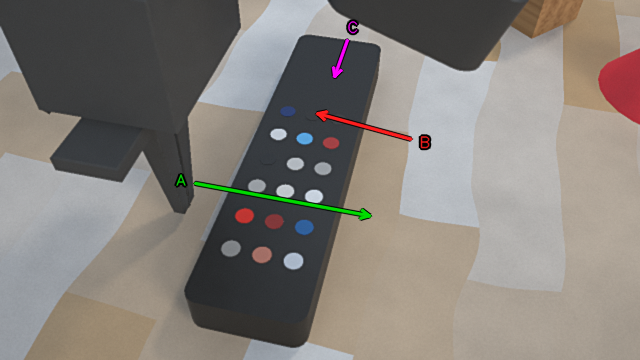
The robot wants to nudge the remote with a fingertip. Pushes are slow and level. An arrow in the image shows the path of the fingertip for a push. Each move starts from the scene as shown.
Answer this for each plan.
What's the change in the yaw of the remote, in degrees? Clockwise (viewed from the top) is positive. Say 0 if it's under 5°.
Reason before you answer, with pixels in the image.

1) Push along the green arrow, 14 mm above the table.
Center of mass: [302, 159]
Path: [195, 183] to [369, 215]
Looking along the push, its line passes 29 mm right of the center of mass.
Pushing on the right turns it counterclockwise.
Answer: -36

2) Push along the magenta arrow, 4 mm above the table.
Center of mass: [302, 159]
Path: [347, 40] to [334, 76]
The line of the push goes through the center of mass.
That leaves almost no lever to turn it.
Answer: 0
